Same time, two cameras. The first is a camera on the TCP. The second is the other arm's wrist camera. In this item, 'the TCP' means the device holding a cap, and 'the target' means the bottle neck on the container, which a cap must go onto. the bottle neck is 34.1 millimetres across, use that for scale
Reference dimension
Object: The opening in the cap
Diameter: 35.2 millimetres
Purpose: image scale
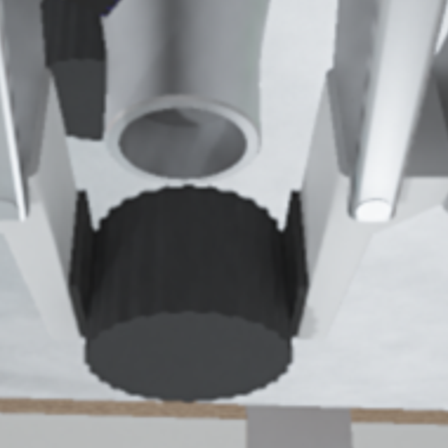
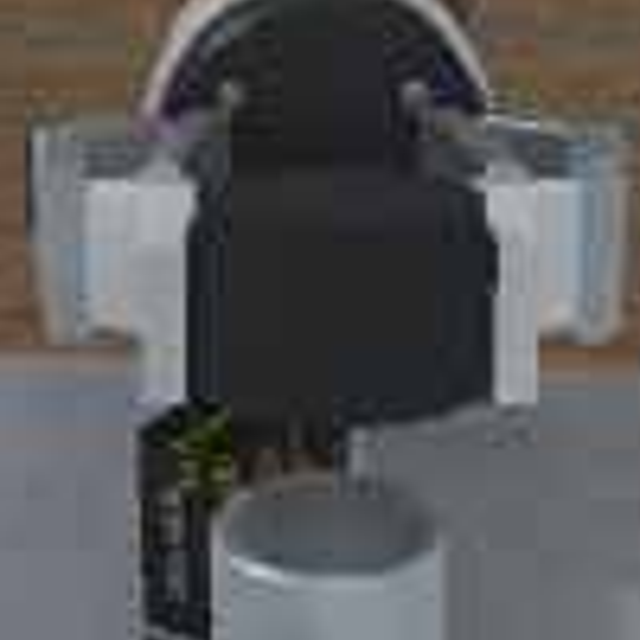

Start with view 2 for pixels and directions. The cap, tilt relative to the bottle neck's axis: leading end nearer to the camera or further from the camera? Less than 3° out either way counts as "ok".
nearer

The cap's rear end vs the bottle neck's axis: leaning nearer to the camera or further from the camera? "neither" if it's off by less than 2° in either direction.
further

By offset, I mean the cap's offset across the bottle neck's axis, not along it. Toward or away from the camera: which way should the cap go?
Away from the camera

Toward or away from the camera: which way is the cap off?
Toward the camera

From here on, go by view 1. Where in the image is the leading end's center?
[188, 244]

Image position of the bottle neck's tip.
[183, 146]

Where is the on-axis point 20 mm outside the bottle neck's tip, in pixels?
[181, 228]

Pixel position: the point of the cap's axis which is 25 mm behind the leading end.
[188, 352]

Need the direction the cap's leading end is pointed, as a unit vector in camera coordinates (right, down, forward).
[0.00, -0.85, 0.52]

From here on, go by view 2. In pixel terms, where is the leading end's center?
[339, 386]

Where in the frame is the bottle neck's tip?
[328, 522]

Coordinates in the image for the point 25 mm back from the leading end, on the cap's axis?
[341, 209]

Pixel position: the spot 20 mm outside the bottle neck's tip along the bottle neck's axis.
[329, 396]

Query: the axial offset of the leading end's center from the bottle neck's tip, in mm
22.5 mm

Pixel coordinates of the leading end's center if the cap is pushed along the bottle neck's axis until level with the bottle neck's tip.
[338, 529]

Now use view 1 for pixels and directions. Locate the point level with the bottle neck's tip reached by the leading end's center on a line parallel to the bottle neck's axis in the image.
[189, 152]

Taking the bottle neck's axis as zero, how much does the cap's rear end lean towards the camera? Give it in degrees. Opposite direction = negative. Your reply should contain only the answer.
9

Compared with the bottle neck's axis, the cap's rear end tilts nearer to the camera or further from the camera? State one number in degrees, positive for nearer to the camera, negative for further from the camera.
9
